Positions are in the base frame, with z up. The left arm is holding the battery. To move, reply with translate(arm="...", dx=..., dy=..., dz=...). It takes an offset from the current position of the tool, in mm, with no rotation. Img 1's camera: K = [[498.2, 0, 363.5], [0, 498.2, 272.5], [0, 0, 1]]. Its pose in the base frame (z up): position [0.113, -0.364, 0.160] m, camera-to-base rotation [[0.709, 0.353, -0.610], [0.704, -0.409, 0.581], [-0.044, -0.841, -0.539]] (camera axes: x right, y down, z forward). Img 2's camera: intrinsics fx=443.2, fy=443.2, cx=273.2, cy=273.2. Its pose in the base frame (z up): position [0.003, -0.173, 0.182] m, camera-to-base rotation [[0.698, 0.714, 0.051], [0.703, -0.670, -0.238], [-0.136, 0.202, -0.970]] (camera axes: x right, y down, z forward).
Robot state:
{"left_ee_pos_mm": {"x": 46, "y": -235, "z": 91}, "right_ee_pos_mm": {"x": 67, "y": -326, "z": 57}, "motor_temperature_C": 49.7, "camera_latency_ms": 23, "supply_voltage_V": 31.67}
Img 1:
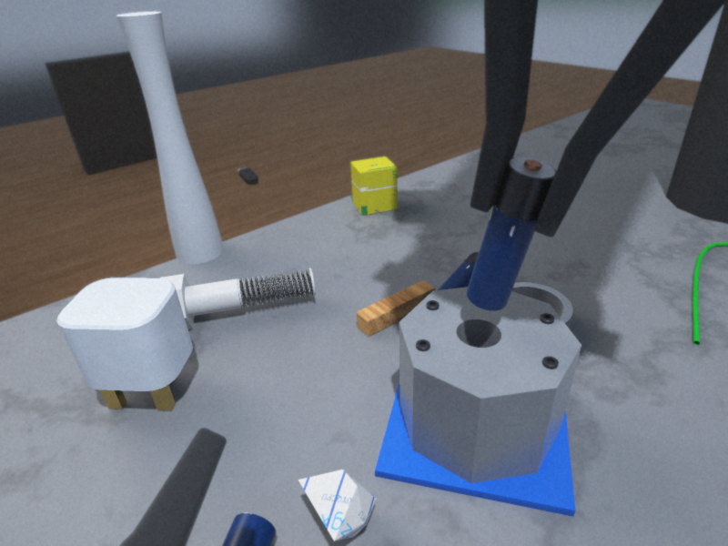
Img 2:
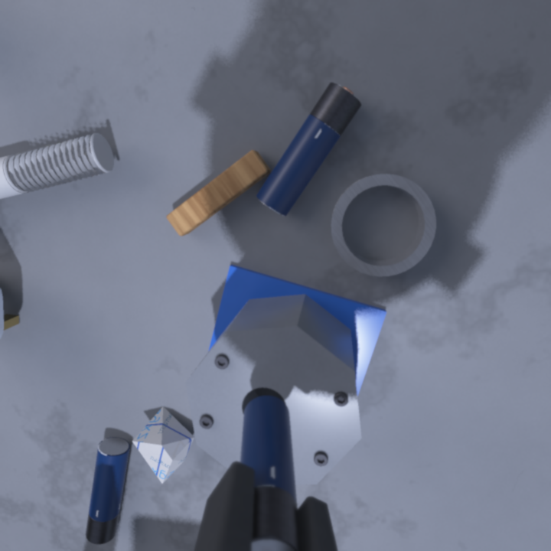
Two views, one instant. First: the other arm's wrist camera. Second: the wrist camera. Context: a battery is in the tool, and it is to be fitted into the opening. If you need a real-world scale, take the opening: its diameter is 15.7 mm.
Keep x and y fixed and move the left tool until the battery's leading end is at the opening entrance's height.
translate(arm="left", dx=0, dy=0, dz=-12)

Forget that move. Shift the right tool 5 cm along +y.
translate(arm="right", dx=0, dy=50, dz=0)
